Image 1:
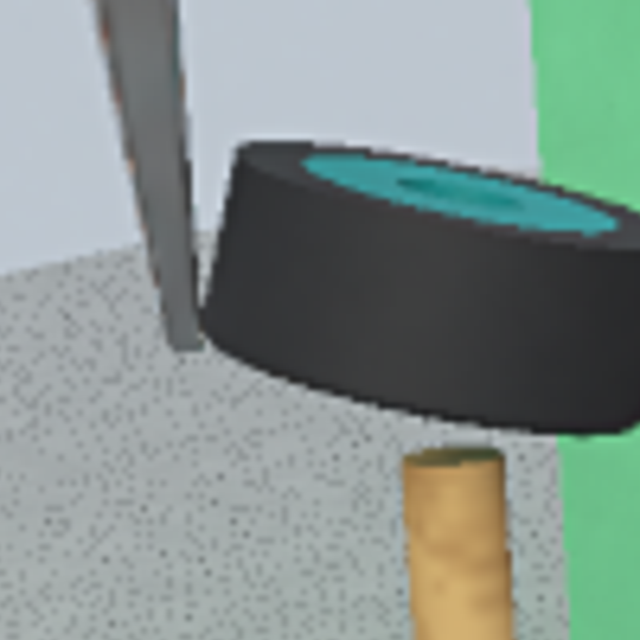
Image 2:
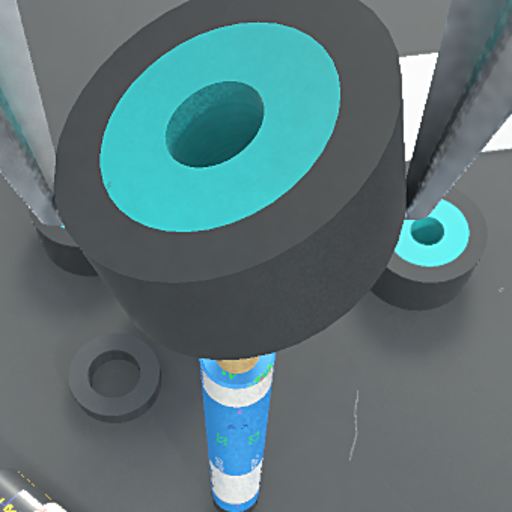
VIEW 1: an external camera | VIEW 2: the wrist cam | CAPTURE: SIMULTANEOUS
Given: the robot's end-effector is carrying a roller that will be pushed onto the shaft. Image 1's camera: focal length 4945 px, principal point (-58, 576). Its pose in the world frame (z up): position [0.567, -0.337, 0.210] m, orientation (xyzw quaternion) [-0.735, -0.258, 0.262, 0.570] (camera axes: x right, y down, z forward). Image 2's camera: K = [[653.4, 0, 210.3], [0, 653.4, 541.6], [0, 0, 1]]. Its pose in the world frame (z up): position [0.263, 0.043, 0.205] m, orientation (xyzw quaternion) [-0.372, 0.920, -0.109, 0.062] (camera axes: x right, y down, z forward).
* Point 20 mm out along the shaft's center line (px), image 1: (435, 226)
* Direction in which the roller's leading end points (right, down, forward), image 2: [0.30, 0.26, 0.92]
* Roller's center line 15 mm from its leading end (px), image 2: (217, 134)
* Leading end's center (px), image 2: (250, 228)
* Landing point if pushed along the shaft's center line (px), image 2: (249, 258)
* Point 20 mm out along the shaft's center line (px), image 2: (240, 95)
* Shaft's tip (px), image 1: (451, 456)
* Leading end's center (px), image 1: (421, 377)
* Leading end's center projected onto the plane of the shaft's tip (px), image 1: (426, 444)
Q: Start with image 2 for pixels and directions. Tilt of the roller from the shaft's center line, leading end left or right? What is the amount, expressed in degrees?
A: Right, 15.7 degrees
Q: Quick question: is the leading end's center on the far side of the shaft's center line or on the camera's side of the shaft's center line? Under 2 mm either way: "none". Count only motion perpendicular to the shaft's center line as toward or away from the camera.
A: Camera's side
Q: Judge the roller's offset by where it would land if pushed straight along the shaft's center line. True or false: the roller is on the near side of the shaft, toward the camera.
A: True
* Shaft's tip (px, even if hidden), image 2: (238, 221)
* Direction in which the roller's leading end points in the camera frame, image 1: [-0.18, 0.96, 0.23]
